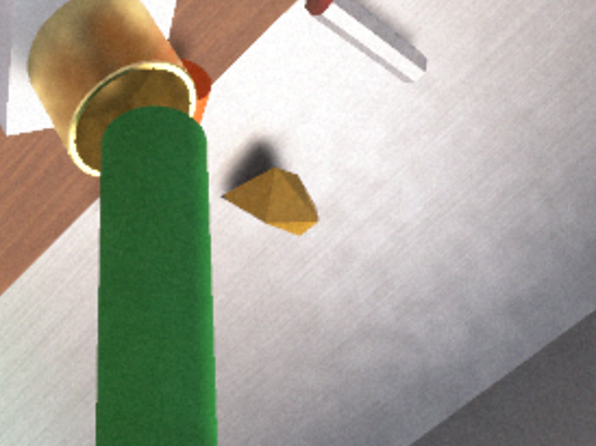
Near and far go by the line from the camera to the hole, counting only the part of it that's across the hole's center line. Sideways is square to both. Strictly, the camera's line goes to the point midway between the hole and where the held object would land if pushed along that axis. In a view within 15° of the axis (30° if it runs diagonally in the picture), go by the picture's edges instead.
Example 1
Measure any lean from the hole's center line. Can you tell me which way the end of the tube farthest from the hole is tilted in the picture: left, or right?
Left
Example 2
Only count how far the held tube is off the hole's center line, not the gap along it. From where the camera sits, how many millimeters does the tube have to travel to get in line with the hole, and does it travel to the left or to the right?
1.2 mm, to the left
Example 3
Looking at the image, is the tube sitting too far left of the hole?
No
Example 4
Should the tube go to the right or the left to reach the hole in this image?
The left
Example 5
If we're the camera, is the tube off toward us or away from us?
toward us
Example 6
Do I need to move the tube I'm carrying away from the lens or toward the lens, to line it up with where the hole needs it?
I need to move it away from the lens.
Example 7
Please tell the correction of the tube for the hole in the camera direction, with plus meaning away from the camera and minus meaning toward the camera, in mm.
+2.9 mm
